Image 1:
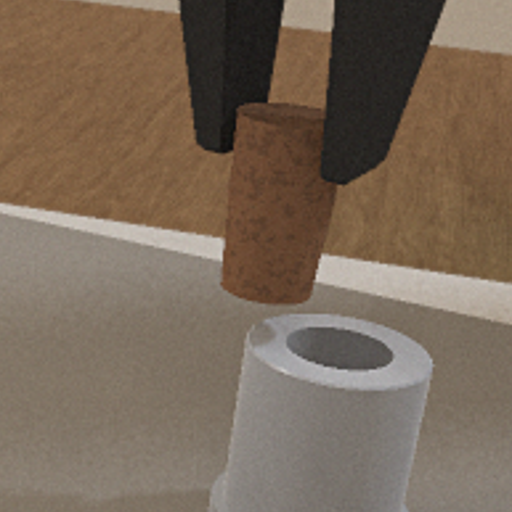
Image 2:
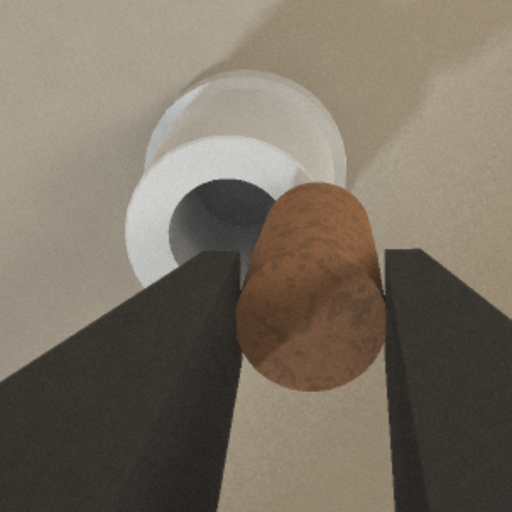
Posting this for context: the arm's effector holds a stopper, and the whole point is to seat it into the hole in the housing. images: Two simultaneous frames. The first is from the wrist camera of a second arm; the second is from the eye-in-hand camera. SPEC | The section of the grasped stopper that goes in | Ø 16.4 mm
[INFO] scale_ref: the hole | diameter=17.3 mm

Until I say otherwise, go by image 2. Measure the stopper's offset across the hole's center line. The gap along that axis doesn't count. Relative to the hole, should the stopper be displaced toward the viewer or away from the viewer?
Away from the viewer

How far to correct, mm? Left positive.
12.2 mm

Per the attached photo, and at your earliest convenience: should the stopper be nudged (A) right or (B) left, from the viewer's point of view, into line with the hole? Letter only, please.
B

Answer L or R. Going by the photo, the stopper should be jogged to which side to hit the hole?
L
